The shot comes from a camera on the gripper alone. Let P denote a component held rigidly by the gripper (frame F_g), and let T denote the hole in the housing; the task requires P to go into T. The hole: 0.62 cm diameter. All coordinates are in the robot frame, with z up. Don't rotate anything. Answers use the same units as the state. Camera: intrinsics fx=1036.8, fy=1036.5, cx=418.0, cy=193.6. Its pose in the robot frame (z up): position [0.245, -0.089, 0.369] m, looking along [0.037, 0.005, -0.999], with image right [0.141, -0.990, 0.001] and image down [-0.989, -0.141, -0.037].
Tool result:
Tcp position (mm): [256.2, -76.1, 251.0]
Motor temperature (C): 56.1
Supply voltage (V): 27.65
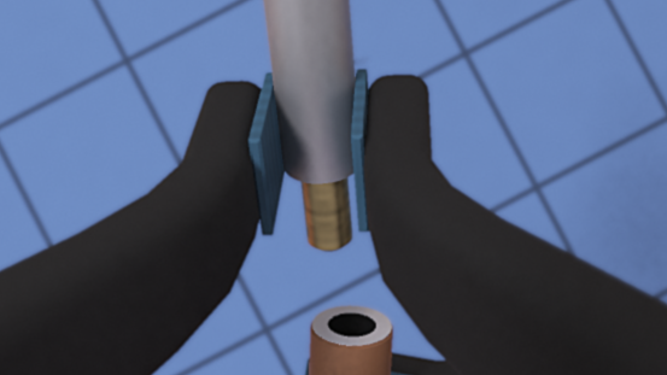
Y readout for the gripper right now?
-76.1 mm
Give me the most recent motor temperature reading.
56.1 C
